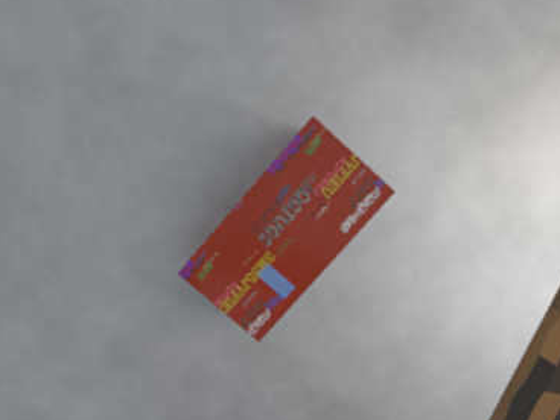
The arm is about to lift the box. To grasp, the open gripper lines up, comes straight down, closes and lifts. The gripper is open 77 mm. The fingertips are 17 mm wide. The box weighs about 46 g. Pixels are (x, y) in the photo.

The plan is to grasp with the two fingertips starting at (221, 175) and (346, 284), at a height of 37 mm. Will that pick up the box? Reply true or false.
true
